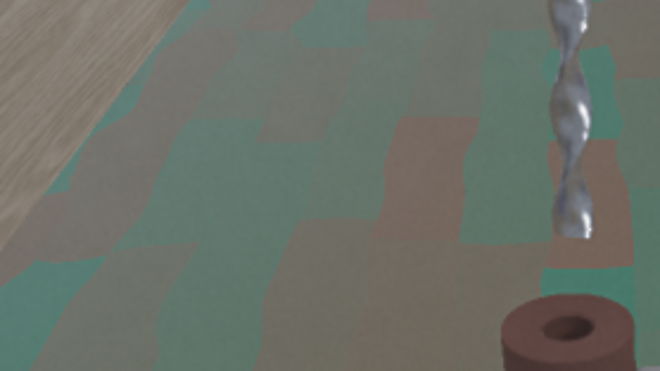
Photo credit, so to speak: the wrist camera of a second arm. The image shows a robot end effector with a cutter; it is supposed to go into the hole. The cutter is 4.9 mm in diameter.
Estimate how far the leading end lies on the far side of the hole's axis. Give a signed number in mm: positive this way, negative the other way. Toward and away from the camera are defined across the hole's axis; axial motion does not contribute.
3.7
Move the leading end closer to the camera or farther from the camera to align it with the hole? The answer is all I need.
Closer
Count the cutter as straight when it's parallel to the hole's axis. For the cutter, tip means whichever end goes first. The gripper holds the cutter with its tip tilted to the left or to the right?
The tip is tilted to the left.
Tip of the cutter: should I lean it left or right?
Right.
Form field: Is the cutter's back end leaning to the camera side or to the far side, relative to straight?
The back end leans 15° to the far side.
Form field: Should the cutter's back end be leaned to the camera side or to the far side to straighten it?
The back end should be leaned 15° to the camera side.
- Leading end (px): (573, 235)
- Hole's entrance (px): (567, 326)
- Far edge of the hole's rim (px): (567, 313)
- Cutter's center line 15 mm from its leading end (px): (570, 107)
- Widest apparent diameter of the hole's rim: 51 px
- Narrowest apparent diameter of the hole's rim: 26 px
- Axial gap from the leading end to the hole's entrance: 10.3 mm
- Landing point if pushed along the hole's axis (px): (577, 310)
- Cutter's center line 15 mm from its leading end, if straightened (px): (566, 115)
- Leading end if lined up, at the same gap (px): (563, 249)
